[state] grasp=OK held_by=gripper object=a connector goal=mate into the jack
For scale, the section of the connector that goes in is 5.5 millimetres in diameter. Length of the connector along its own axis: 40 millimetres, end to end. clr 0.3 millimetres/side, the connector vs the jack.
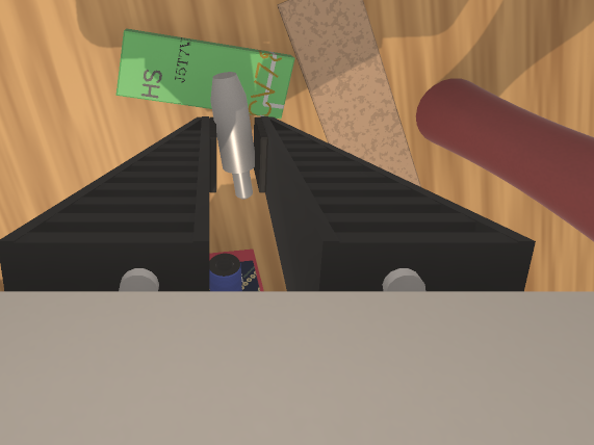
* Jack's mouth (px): [224, 264]
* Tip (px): [244, 195]
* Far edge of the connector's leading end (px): [244, 192]
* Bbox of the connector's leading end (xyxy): [238, 192, 250, 199]
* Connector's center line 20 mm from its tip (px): [235, 138]
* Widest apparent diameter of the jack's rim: 18 px
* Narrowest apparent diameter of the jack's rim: 13 px
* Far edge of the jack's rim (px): [224, 258]
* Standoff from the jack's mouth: 28.5 mm
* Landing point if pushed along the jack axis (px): [248, 271]
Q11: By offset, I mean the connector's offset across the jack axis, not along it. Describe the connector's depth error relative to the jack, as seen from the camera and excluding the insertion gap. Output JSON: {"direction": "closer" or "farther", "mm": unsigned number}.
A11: {"direction": "closer", "mm": 3.6}
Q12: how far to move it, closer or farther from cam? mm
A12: farther, 3.6 mm
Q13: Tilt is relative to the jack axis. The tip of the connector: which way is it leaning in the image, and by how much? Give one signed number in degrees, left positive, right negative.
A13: -6°
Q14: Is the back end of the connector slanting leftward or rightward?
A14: It slants leftward.
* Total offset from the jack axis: 8.7 mm
